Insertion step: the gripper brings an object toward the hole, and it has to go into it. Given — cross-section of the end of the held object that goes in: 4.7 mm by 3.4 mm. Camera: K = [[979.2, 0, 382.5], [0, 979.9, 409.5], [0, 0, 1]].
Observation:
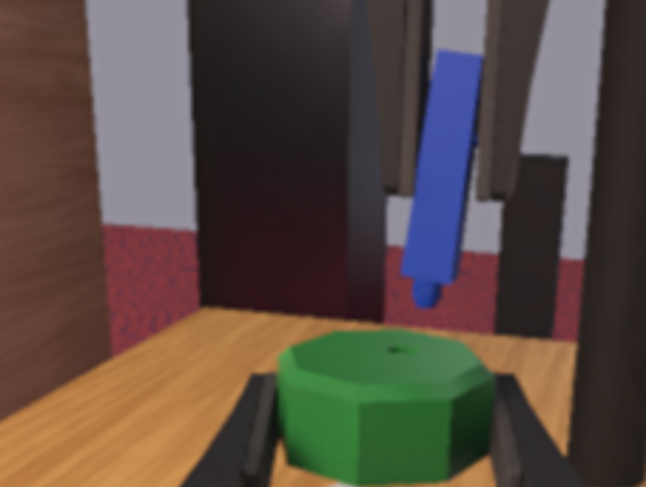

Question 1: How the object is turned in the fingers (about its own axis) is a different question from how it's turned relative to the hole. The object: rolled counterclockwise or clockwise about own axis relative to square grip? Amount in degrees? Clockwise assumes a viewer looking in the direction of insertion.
Unclear from this view: probably between 43 degrees clockwise and 1 degree counterclockwise. I'd look again from closer, or from another side.
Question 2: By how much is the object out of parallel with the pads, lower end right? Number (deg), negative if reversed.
-6
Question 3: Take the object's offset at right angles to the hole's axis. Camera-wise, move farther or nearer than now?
Farther
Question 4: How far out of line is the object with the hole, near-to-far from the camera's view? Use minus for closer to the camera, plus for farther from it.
-10.7 mm
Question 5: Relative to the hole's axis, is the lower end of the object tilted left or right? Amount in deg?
left, 6 degrees
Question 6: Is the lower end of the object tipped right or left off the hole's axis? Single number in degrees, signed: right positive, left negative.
-6
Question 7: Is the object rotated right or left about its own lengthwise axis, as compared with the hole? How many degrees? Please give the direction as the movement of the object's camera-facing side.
Unclear from this view: probably between 21 degrees left and 23 degrees right. A closer look or another angle would help.
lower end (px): x=424, y=307
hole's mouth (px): x=403, y=349
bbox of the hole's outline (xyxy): [388, 346, 418, 353]
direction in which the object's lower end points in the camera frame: [-0.13, 0.93, 0.34]
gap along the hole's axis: 10.3 mm
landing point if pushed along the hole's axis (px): x=422, y=370
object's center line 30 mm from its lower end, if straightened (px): x=433, y=104
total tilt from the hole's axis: 6 degrees
